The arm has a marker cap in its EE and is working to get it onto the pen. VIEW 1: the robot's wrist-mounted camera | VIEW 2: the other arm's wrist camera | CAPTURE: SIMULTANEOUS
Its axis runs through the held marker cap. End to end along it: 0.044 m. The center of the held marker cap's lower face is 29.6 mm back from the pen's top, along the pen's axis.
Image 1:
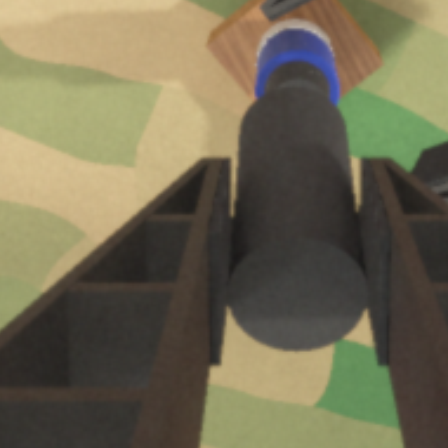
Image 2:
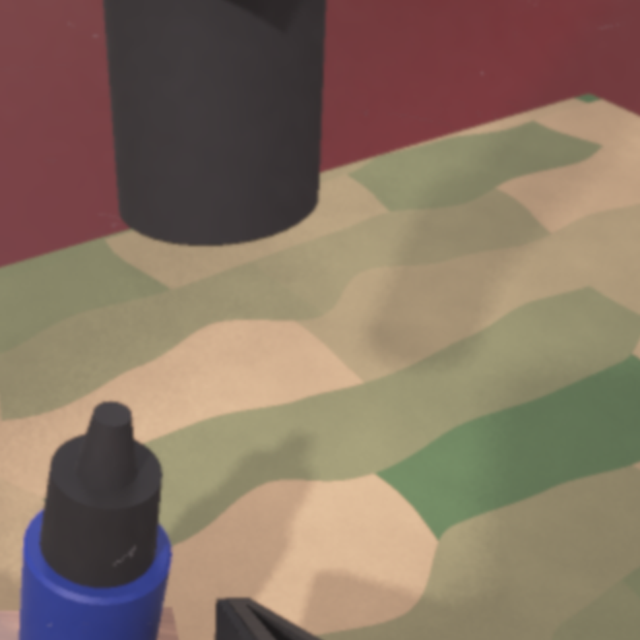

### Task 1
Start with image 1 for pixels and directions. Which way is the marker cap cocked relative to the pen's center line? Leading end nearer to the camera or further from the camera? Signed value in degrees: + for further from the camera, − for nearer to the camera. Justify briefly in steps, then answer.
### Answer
Leading end at [292, 133]
30 mm back along its center line: [295, 235]
If it were straight, that would be at [295, 201]
The difference has a component of 35.3 px further from the camera
At about 6.34 px/mm, that's 35.3 / 6.34 = 5.6 mm
Its rear end leans asin(5.6 / 30) = 11° that way, so its leading end points nearer to the camera
Final answer: -11

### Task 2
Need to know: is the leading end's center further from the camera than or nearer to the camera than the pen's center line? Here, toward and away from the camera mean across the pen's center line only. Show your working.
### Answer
Image 1: leading end at [292, 133], pen at [299, 123]
Image 2: leading end at [217, 203], pen at [112, 413]
Let g be the gap along the axis, d the offset away from image 1's camera, and s the offset to the right in image 1
s ≈ -1.3 mm
In image 1 it looks 1.8 mm out along the axis: 0.32 g + 0.95 d + 0.01 s = 1.8
In image 2 it looks 21.3 mm out along the axis: 0.77 g + 0.27 d - 0.58 s = 21.3
Solving: g = 29.5 mm, d = -8.0 mm
Final answer: nearer
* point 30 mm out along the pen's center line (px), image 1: [302, 176]
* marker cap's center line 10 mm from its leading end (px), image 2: [215, 102]
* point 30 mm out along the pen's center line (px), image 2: [138, 182]
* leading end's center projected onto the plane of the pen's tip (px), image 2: [178, 432]
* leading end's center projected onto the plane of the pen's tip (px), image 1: [291, 86]
